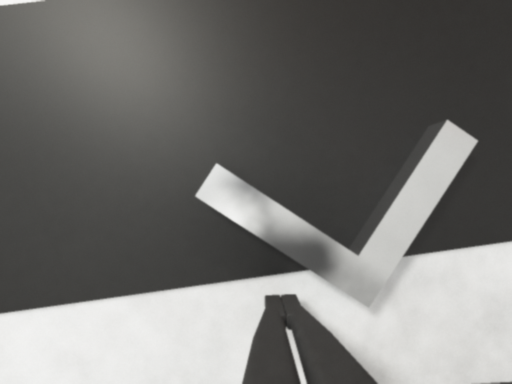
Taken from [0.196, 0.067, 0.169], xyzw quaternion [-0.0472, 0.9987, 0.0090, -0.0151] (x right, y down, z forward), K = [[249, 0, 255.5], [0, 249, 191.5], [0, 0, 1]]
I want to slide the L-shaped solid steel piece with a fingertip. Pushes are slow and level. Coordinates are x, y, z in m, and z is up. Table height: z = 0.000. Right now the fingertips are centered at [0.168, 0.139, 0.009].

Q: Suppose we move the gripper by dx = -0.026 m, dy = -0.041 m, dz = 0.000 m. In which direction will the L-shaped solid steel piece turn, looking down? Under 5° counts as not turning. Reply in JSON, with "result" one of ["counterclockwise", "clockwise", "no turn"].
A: {"result": "no turn"}

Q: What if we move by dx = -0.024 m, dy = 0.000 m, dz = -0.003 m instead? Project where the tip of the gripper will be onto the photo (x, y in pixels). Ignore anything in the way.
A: [315, 301]
